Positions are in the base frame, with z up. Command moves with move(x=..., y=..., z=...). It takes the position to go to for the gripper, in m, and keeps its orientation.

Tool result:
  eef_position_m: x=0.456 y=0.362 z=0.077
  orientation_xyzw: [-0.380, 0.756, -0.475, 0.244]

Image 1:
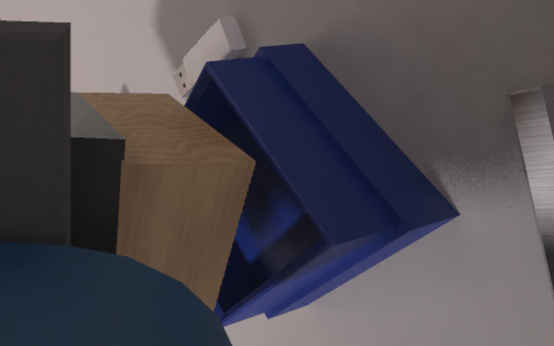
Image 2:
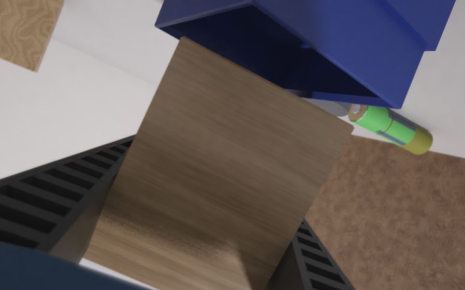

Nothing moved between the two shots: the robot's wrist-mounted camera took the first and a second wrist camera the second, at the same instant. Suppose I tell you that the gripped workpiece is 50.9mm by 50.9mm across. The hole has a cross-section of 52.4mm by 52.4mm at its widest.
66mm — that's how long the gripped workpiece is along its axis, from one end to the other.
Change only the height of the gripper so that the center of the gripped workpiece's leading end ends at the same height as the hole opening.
move(x=0.456, y=0.362, z=0.071)

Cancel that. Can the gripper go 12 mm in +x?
move(x=0.468, y=0.362, z=0.077)
